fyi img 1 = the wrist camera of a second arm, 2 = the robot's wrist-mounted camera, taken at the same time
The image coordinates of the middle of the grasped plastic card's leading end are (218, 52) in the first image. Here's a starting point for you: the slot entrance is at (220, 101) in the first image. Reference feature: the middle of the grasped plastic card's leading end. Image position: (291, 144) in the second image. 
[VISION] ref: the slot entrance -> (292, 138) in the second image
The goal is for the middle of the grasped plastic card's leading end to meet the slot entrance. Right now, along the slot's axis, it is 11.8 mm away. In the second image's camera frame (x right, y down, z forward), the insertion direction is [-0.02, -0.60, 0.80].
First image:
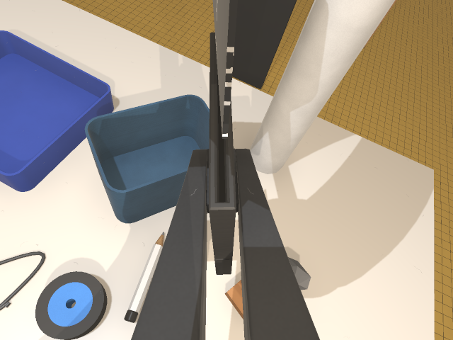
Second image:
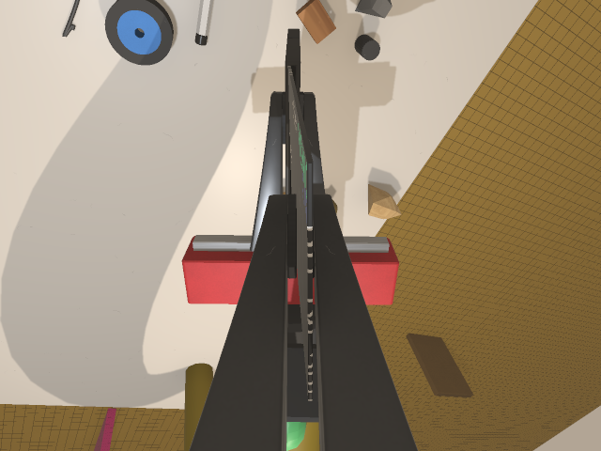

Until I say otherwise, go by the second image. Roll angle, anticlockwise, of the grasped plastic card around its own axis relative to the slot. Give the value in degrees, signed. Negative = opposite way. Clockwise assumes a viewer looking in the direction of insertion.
2

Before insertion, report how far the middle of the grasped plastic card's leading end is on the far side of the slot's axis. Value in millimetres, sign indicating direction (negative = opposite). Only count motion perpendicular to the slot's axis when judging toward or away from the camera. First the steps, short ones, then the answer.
The second image: tip at (291, 144), slot at (292, 138)
The first image: tip at (218, 52), slot at (220, 101)
Let g be the gap along the axis, d the offset away from the second image's camera, and s the offset to the right in the second image
s ≈ -0.3 mm
In the second image it looks 2.0 mm out along the axis: 0.42 g + 0.91 d = 2.0
In the first image it looks 10.6 mm out along the axis: 0.71 g - 0.71 d - 0.01 s = 10.6
Solving: g = 11.7 mm, d = -3.2 mm
=> -3.2

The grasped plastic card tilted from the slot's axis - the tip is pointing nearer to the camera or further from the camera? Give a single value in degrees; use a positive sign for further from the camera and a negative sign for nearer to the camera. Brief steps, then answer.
If it were straight, the grasped plastic card would be seen about 26° from end-on
It's seen about 19° from end-on
Its rear end leans 26 - 19 = 7° nearer to the camera, so its tip points further from the camera
=> 7

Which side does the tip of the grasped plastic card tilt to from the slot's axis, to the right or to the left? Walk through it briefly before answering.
Tip at (291, 144)
50 mm back along its center line: (299, 209)
If it were straight, that would be at (289, 227)
The difference has a component of 9.1 px to the right
At about 3.84 px/mm, that's 9.1 / 3.84 = 2.4 mm
Its rear end leans asin(2.4 / 50) = 3° that way, so its tip points to the left
=> left

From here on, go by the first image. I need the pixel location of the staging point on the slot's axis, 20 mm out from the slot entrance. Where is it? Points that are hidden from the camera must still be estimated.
(218, 26)

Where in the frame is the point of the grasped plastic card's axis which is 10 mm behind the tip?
(219, 5)

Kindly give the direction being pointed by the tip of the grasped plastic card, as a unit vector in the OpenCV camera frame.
[-0.06, 0.63, 0.78]

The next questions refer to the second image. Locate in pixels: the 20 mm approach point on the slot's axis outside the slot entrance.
(291, 163)

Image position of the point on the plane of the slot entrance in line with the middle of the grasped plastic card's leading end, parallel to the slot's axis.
(291, 131)

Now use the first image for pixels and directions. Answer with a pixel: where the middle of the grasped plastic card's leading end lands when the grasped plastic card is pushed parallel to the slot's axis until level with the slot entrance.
(219, 92)

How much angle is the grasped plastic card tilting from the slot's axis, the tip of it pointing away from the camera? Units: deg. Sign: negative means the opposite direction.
-7
